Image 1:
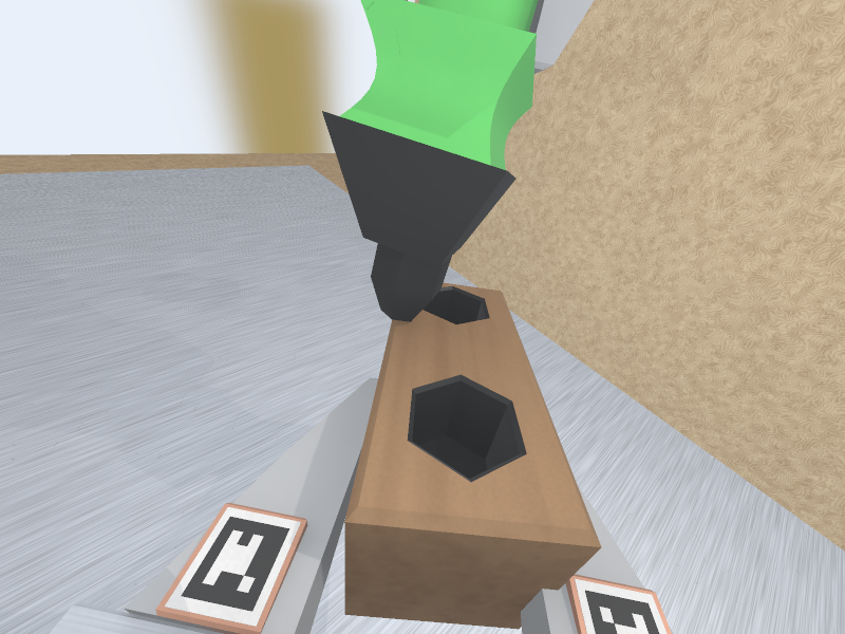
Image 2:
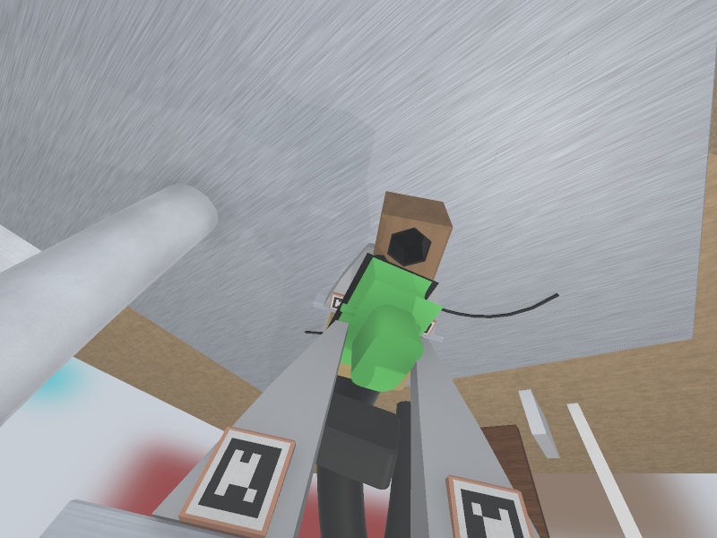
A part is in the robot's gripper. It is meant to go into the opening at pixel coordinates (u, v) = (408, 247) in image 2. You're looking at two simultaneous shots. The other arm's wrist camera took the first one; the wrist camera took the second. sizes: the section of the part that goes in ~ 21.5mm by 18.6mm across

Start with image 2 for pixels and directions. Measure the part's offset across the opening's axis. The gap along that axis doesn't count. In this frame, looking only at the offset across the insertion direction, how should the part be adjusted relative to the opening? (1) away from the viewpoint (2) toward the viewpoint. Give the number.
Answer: 2
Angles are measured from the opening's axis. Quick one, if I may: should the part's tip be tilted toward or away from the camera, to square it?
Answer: Toward
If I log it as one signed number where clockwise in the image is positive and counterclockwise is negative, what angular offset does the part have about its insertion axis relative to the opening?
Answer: 17°
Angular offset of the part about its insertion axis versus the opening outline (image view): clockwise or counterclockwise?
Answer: clockwise
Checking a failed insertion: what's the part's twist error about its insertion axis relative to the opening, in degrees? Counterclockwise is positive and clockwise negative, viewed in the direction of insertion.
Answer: -17°
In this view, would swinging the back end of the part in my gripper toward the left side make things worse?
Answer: No
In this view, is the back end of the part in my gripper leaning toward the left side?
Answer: No
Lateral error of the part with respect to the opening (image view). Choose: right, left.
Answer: Left
